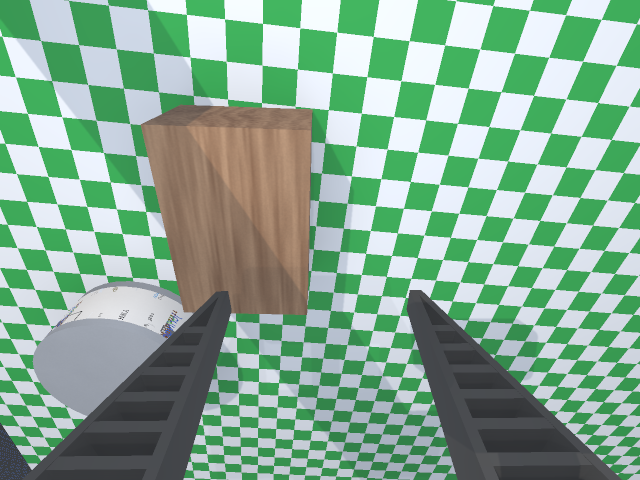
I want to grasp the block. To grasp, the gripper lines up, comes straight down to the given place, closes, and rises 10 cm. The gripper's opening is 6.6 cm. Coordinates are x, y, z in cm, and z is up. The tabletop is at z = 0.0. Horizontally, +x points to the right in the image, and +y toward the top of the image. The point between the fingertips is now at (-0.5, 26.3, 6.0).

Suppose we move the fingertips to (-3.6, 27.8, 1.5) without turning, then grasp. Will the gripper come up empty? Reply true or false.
false

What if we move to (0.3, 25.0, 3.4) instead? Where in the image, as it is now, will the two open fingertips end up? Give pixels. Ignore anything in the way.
(263, 285) and (409, 284)

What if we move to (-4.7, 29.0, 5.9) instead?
(93, 237) and (294, 235)
